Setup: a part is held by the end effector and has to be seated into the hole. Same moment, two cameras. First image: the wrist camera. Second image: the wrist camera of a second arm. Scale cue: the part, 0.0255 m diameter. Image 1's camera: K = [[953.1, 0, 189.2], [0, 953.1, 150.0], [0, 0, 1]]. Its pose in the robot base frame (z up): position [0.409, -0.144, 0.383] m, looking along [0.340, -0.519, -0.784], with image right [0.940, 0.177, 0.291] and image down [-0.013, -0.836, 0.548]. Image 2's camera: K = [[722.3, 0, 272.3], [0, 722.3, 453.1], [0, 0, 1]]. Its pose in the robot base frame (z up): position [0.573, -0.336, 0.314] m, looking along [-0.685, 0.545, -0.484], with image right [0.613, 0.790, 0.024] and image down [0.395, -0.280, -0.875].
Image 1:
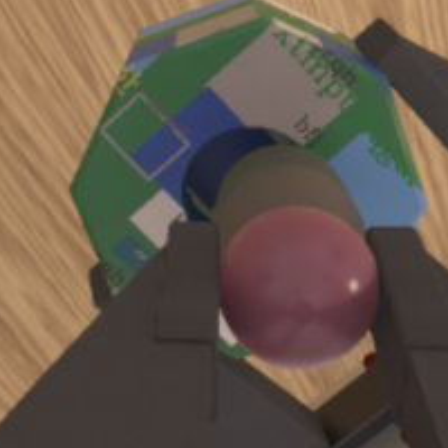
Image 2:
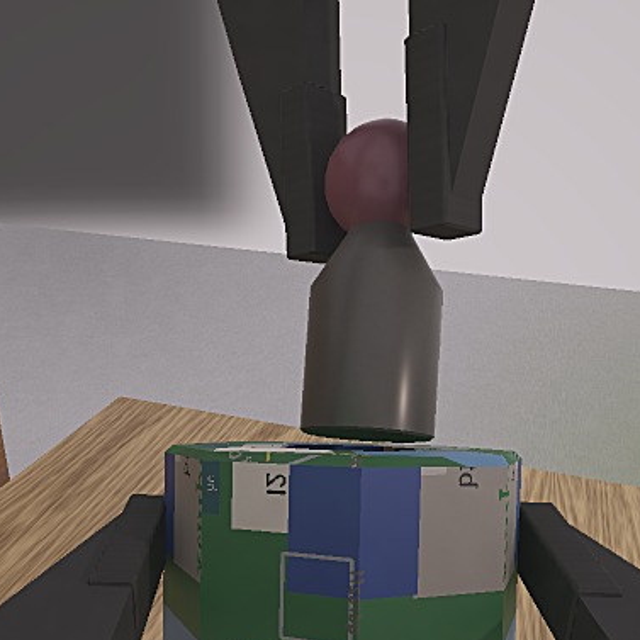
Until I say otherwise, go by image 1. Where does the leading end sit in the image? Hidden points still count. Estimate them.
(281, 209)

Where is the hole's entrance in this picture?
(251, 193)

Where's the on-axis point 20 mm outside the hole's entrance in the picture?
(256, 230)

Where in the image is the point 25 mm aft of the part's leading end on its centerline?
(288, 242)

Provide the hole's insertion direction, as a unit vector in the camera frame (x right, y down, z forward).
[0.02, -0.27, 0.96]

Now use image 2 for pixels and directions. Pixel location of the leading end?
(366, 436)

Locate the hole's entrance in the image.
(348, 447)

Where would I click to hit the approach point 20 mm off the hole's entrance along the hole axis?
(351, 346)

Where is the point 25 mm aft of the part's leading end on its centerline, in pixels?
(374, 307)

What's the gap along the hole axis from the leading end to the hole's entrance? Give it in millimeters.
2 mm

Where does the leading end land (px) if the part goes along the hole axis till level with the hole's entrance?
(365, 449)

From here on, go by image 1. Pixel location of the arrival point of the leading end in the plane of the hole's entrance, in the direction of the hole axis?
(281, 205)

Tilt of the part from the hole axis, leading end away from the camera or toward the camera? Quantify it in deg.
away, 7 deg

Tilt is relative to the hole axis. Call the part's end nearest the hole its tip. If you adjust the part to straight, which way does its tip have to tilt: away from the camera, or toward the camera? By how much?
Toward the camera, 7 degrees

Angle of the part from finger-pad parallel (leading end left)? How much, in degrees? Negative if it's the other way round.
-1

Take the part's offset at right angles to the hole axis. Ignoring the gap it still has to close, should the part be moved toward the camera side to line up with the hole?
Yes

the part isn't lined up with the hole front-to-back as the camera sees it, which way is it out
back, away from the camera

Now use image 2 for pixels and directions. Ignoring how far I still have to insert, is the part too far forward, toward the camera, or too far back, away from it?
It's too far forward.

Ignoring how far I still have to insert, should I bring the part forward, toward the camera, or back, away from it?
I should bring it back.
